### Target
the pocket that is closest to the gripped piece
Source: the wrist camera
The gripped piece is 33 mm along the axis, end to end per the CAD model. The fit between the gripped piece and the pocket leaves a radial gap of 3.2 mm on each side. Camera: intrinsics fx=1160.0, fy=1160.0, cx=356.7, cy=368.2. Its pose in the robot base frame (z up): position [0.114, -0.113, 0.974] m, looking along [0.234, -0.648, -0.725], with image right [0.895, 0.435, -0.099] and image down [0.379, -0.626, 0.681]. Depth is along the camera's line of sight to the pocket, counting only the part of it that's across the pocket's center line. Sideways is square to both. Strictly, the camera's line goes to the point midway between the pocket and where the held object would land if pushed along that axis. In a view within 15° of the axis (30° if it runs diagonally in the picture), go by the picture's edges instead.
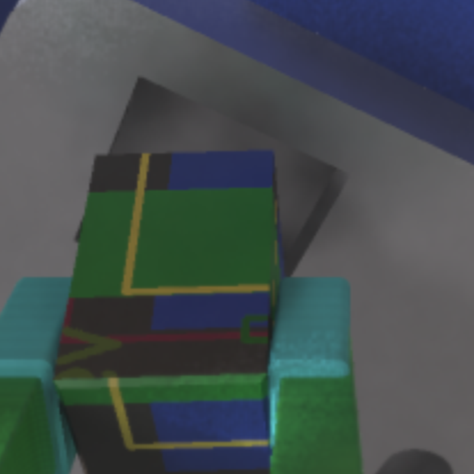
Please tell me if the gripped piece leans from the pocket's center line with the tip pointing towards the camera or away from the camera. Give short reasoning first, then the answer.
If it were straight, the gripped piece would be seen about 38° from end-on
It's seen about 42° from end-on
Its back end leans 42 - 38 = 4° away from the camera, so its tip points towards the camera
Final answer: towards
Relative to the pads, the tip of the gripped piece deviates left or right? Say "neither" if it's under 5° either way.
neither
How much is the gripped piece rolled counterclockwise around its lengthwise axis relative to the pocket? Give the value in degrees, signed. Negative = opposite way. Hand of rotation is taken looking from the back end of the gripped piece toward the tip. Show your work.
Across its tip, its midline runs from [116, 217] to [274, 213]
Matched to the pocket, that would run from [118, 190] to [268, 239]
So it's rolled about 26° counterclockwise
Final answer: 26
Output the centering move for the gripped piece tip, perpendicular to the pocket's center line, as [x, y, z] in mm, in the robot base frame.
[1.1, -1.2, 0.0]
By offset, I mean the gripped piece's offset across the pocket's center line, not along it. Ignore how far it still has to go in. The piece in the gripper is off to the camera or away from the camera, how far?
To the camera, 1.3 mm.
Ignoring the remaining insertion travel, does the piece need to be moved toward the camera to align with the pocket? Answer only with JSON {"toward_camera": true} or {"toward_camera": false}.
{"toward_camera": false}
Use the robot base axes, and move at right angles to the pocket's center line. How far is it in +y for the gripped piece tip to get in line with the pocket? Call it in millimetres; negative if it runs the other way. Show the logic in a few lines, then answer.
Move right ≈ 1.0 mm, along [0.99, 0.10, 0.00]
Move away from the camera ≈ 1.3 mm, along [0.10, -0.99, 0.00]
y: 1.0 × 0.1 + 1.3 × -0.99 = -1.2 mm
Final answer: -1.2
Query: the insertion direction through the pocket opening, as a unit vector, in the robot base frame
[0.00, 0.00, -1.00]
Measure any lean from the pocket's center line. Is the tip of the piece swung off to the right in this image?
No.
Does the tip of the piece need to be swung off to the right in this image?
Yes.
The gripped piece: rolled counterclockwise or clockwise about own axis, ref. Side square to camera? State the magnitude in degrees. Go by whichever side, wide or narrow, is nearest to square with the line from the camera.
counterclockwise, 11°
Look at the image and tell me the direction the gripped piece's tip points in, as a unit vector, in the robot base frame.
[-0.16, 0.04, -0.99]
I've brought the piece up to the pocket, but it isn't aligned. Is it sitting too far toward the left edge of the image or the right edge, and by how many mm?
The left edge, 1.0 mm
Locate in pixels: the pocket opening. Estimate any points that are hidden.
[206, 208]
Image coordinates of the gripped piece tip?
[195, 215]
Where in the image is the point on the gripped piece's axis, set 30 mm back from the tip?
[175, 421]
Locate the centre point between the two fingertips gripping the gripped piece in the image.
[188, 333]
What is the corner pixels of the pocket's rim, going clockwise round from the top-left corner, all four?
[138, 75], [351, 174], [264, 321], [73, 240]
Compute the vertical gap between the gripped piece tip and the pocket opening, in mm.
3.6 mm
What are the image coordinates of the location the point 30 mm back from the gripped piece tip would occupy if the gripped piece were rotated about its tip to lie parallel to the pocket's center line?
[133, 397]
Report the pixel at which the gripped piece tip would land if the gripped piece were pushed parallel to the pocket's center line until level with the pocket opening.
[201, 197]
